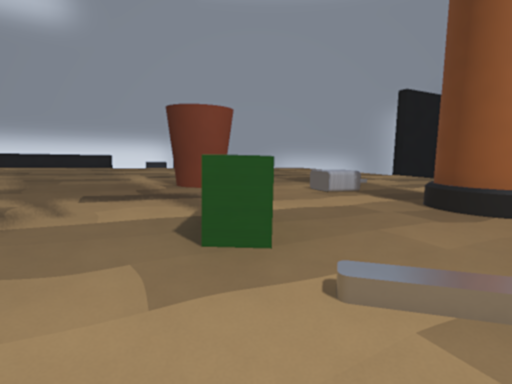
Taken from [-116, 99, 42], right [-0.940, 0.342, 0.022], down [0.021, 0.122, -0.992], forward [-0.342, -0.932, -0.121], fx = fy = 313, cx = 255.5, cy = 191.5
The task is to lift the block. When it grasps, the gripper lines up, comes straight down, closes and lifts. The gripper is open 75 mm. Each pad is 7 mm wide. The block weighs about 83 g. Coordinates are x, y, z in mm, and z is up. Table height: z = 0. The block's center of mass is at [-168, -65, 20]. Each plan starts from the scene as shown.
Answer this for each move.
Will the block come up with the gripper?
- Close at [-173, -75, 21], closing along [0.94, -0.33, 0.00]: Yes.
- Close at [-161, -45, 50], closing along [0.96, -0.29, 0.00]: No.
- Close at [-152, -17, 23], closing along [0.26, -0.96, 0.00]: No.
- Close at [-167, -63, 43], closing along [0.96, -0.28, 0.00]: No.
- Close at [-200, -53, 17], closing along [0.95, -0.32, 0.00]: No.
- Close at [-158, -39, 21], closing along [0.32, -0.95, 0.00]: No.
